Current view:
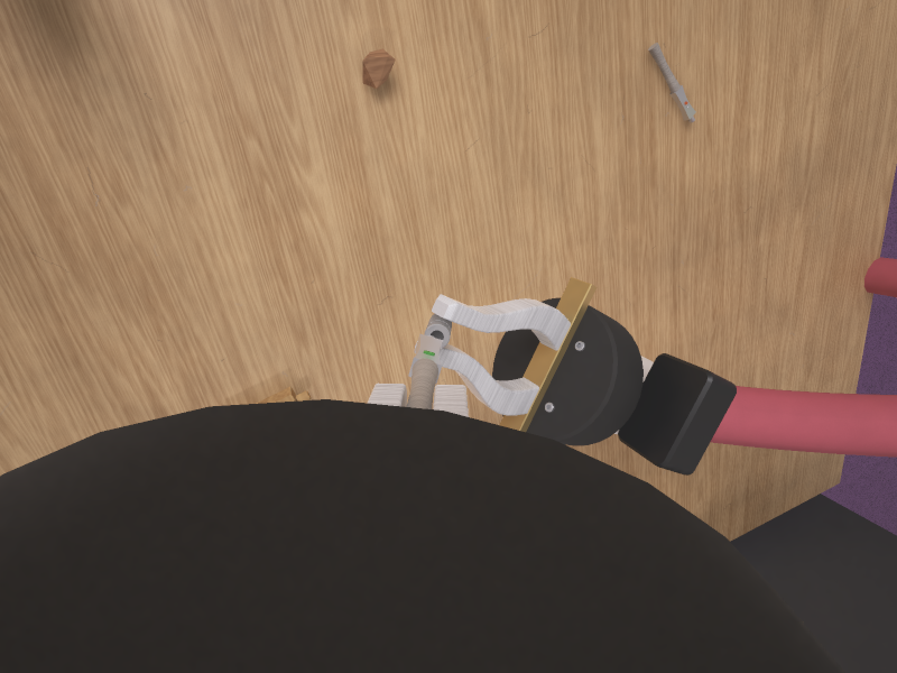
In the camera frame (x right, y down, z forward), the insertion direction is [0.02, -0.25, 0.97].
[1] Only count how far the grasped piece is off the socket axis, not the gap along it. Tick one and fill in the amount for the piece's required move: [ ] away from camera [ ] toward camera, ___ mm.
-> Toward camera, 1 mm
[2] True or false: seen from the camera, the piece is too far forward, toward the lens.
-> False
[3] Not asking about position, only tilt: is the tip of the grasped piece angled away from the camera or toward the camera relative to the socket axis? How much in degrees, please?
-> 0°
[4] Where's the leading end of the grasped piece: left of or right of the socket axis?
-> Left
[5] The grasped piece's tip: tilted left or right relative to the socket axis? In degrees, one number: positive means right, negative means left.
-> -2
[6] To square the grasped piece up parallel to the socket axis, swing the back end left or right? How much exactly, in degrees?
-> 2° left
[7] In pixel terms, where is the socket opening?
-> x=436, y=337
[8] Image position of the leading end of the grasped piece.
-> x=430, y=341
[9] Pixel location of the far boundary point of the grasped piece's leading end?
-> x=428, y=346
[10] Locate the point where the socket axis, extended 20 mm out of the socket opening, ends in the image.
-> x=432, y=351
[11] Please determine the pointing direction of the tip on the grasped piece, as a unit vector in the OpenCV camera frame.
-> [-0.02, -0.27, 0.96]
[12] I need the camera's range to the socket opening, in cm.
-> 16.9 cm
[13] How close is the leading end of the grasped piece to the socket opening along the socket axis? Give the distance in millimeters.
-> Can't tell exactly when looking along the axis: roughly 0 to 10 mm. A side view would settle it.
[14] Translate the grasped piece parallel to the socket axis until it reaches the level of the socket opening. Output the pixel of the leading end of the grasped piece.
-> x=430, y=338
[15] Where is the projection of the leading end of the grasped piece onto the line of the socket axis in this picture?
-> x=436, y=339
